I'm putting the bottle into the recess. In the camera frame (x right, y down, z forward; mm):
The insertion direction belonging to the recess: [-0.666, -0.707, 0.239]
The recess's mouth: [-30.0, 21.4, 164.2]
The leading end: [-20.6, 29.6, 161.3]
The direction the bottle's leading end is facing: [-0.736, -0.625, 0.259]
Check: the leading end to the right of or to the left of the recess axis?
Right

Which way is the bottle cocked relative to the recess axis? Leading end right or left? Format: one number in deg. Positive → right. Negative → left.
-6

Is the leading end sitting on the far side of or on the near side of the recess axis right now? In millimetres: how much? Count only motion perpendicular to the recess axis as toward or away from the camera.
0 mm

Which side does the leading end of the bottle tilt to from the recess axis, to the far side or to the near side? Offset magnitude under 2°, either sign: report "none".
Far side
